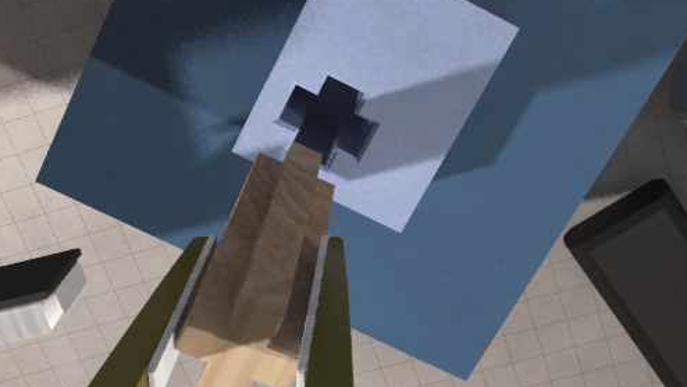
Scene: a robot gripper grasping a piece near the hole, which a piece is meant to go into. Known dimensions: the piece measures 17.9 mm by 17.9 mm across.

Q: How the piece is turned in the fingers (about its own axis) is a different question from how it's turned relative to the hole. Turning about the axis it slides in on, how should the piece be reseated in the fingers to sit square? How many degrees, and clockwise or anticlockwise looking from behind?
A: 26 degrees anticlockwise

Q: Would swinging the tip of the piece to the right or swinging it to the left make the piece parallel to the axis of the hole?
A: Right

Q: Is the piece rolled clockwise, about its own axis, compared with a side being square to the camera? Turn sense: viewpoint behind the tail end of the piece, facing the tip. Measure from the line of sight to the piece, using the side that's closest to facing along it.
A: Yes

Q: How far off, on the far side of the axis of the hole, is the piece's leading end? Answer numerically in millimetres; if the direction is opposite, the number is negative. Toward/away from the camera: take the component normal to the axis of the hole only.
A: 10.7

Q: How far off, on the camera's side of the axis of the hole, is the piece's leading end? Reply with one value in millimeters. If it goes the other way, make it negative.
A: -10.7

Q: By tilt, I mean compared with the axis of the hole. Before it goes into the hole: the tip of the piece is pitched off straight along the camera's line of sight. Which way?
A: Toward the lens

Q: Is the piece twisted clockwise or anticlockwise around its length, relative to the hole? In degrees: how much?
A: Anticlockwise, 2°
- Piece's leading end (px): (291, 180)
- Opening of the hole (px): (326, 122)
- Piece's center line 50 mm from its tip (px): (243, 339)
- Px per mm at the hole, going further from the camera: 4.1
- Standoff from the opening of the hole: 11.6 mm
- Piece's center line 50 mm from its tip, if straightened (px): (237, 328)
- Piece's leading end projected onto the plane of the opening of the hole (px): (299, 159)
